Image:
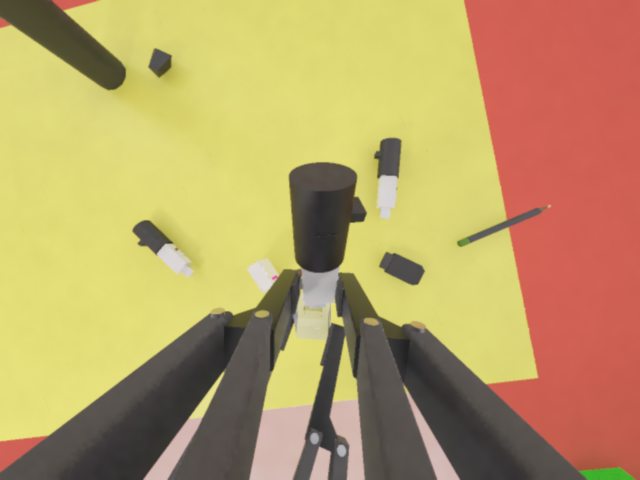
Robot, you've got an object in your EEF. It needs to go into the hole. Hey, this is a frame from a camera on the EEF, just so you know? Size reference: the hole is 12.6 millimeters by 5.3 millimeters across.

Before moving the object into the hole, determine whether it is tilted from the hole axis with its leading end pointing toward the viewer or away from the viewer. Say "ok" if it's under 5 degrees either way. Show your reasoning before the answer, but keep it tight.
If it were straight, the object would be seen about 27° from end-on
It's seen about 29° from end-on
Its rear end leans 29 - 27 = 2° away from the viewer, so its leading end points toward the viewer
So: ok
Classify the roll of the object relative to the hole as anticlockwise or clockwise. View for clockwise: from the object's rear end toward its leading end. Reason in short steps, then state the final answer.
Across its leading end, its midline runs from (309, 306) to (324, 304)
Matched to the hole, that would run from (309, 305) to (325, 306)
So it's rolled about 11° anticlockwise
So: anticlockwise
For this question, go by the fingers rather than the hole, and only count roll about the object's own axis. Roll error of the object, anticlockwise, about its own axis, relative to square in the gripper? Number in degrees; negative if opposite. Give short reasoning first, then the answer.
Across its leading end, its midline runs from (309, 306) to (324, 304)
Square in the fingers, that would run from (309, 305) to (325, 306)
So it's rolled about 11° anticlockwise
So: 11
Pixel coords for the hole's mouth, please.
(312, 306)
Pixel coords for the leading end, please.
(317, 305)
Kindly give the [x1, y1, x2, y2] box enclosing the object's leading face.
[309, 302, 325, 309]
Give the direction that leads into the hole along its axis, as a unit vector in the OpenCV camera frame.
[-0.01, 0.70, 0.72]
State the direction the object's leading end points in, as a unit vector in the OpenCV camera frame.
[0.00, 0.72, 0.69]
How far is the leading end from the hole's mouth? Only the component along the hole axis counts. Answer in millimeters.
2.5 mm
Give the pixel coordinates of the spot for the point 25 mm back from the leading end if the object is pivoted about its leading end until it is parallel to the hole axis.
(318, 285)
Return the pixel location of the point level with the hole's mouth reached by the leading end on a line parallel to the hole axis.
(317, 307)
